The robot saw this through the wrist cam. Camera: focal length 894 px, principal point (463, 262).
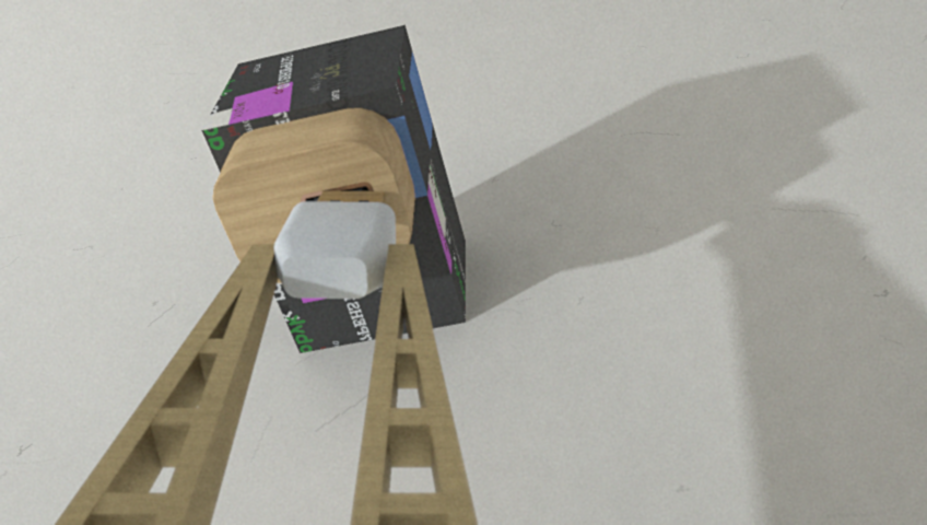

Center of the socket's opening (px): (339, 202)
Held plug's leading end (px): (354, 201)
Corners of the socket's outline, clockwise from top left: (304, 198), (367, 185), (374, 207), (312, 220)
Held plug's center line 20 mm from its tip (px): (337, 245)
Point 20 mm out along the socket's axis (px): (326, 261)
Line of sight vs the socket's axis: 31°
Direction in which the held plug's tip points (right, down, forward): [0.03, -0.43, 0.90]
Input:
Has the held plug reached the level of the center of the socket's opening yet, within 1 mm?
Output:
Yes
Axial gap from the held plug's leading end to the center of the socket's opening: 0.6 mm
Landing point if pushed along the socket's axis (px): (354, 200)
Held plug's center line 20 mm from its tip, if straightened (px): (342, 260)
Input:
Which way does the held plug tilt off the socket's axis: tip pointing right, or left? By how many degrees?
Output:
Right, 4°
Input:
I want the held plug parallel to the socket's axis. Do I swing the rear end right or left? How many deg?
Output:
Right, 4°
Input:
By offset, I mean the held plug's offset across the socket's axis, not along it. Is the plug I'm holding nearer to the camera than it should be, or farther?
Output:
It's nearer than it should be.
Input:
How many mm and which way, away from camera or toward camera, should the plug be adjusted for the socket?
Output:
1.3 mm away from the camera.
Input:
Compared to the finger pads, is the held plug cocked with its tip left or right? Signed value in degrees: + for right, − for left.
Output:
2
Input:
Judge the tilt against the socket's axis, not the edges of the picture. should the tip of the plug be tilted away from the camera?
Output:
no
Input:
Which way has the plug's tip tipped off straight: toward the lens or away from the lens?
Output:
Away from the lens, by 8°.
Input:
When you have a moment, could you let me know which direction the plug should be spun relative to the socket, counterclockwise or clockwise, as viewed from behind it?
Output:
Counterclockwise
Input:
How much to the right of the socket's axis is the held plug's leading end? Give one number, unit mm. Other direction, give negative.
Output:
2.6
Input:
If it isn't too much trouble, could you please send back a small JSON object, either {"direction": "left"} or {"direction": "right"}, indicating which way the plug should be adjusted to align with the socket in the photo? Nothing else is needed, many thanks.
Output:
{"direction": "left"}
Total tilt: 9°
